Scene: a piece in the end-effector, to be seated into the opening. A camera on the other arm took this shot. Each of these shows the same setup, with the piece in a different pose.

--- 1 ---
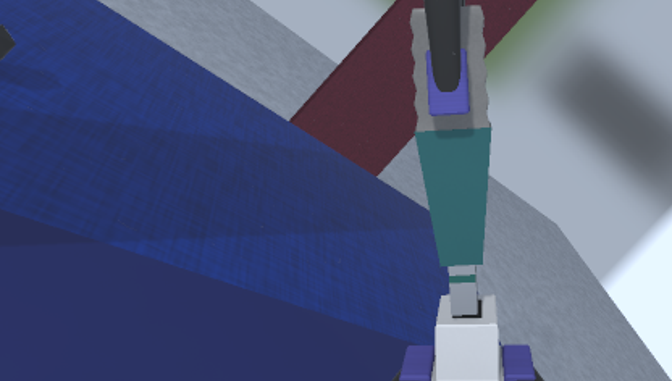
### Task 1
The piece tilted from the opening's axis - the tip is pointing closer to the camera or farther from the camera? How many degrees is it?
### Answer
0°
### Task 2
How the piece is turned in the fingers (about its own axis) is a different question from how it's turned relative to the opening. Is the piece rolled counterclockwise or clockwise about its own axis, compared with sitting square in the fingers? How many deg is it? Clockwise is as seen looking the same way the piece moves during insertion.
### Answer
0°
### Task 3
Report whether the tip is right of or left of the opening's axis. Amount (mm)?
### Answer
0.7 mm left

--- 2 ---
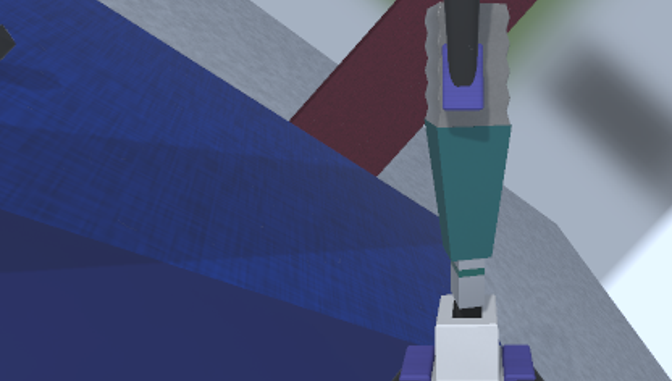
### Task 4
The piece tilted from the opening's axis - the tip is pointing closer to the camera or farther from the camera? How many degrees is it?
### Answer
3° farther
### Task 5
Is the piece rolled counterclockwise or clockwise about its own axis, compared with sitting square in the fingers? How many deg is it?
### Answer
14° counterclockwise
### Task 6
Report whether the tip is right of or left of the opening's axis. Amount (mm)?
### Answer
0.1 mm left

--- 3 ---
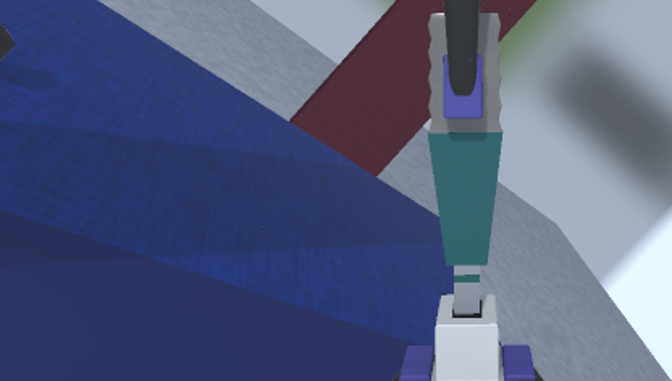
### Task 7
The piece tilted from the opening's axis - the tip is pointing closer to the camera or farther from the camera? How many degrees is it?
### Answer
0°
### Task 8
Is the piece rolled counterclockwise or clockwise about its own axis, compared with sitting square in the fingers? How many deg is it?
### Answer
0°
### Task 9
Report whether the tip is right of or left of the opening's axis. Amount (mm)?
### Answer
0.0 mm

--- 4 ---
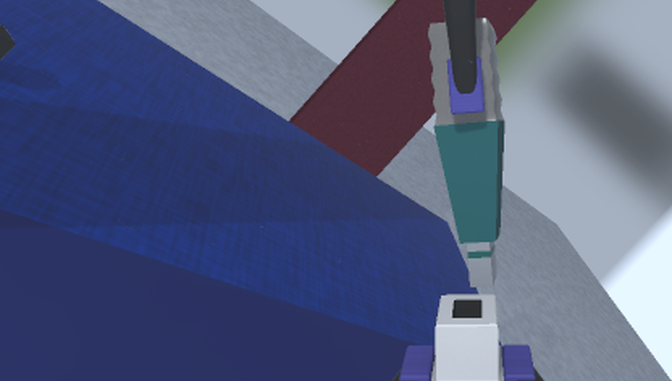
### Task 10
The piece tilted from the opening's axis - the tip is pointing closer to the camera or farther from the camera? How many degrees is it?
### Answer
5° closer
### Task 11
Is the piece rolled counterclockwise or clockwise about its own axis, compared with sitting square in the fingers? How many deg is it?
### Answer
8° clockwise
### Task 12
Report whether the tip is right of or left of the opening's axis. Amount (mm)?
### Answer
4.8 mm right

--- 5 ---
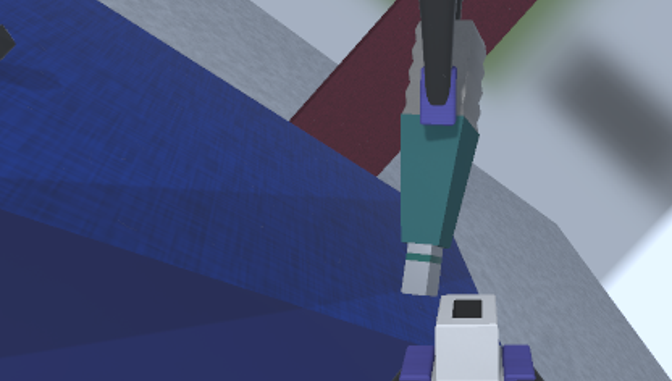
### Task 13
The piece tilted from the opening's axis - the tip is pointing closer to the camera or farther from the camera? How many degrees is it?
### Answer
20° closer
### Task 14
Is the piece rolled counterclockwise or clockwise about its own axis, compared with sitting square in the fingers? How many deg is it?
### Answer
16° clockwise
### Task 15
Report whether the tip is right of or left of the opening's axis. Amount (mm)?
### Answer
12.8 mm left

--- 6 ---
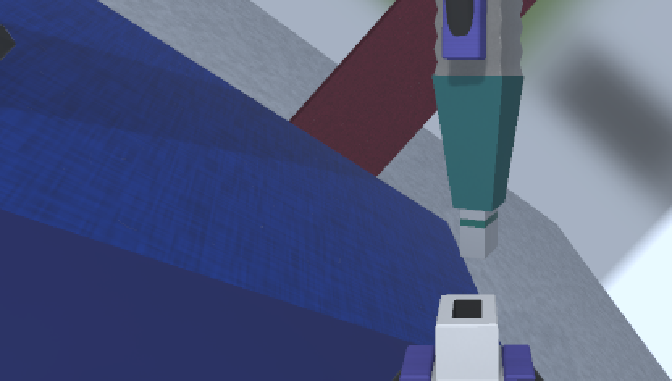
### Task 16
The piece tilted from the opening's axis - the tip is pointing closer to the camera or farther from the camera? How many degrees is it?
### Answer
1° farther
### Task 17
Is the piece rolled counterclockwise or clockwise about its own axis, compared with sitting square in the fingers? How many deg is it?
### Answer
5° clockwise
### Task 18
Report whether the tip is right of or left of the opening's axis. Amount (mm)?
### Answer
3.2 mm right

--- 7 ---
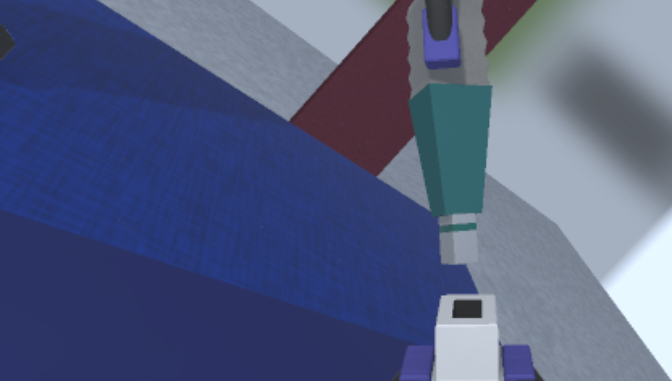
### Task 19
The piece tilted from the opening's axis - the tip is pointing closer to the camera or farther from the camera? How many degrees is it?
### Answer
16° closer
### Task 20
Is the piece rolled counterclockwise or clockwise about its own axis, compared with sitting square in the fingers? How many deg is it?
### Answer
25° counterclockwise
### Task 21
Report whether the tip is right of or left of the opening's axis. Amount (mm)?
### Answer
2.1 mm left
